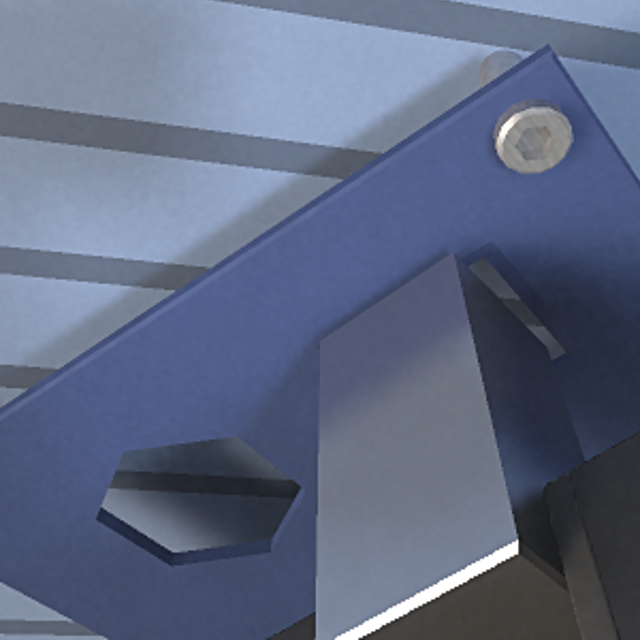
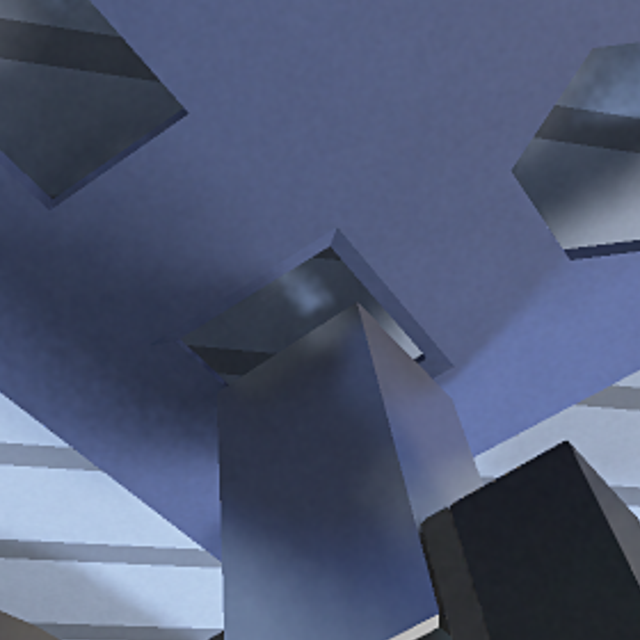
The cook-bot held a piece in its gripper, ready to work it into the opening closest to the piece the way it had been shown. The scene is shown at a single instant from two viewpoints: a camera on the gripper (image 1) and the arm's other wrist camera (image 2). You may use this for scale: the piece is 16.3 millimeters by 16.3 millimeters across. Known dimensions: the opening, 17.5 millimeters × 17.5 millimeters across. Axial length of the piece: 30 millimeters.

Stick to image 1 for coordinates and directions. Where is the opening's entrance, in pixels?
[460, 355]
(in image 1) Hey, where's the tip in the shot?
[435, 341]
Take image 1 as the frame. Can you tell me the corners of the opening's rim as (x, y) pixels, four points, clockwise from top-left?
[343, 348], [486, 262], [572, 363], [438, 436]
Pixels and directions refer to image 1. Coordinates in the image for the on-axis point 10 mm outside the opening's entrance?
[476, 433]
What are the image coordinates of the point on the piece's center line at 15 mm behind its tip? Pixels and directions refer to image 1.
[456, 468]
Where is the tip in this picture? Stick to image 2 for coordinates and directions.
[336, 392]
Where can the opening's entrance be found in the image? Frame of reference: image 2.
[305, 356]
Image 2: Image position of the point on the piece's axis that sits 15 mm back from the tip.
[363, 530]
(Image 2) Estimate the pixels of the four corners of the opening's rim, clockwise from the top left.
[175, 347], [331, 251], [429, 364], [283, 447]
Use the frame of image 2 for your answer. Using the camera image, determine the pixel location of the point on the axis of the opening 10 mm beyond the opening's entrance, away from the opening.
[319, 439]
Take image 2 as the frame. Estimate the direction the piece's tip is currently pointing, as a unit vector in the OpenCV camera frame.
[-0.09, -0.49, 0.87]
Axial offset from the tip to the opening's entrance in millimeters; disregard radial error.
1 mm
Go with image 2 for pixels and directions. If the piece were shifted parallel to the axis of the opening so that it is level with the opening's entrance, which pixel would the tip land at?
[334, 382]
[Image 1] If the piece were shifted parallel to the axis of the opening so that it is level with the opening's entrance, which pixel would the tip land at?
[434, 331]
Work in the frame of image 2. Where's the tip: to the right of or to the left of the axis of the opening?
right
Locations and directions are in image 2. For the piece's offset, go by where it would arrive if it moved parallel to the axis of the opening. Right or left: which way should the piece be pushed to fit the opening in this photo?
It should be pushed to the left.
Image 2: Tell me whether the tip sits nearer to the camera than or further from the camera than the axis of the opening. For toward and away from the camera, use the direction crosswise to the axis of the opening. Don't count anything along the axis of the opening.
further
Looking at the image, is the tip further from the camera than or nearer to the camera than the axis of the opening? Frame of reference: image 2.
further
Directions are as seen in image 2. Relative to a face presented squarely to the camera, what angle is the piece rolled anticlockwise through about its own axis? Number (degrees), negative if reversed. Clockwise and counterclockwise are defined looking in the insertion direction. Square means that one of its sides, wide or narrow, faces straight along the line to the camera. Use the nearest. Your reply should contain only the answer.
28
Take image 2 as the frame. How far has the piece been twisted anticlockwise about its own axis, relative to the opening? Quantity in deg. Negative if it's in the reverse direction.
3
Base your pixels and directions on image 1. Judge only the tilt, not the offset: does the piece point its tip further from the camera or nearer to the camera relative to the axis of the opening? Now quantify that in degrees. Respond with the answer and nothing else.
0 degrees
